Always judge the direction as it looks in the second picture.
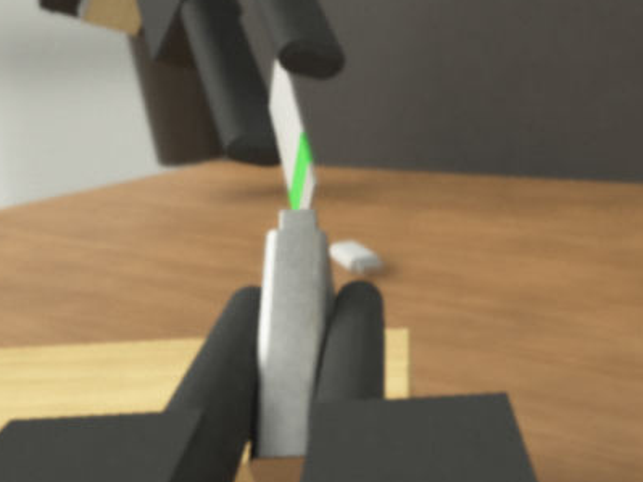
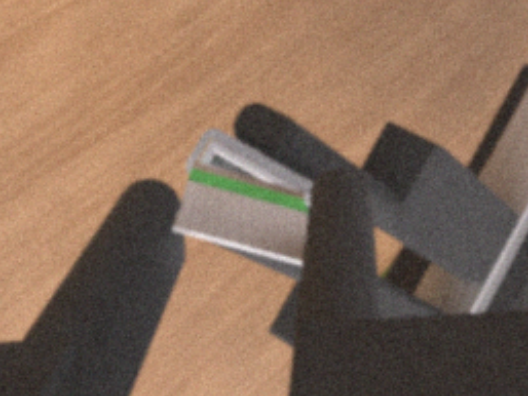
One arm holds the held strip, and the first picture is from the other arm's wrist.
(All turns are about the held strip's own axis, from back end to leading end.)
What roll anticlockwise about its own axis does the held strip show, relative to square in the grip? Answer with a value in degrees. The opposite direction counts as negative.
-21

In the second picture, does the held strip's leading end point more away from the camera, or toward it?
Away

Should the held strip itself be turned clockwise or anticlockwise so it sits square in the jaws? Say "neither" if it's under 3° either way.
Anticlockwise
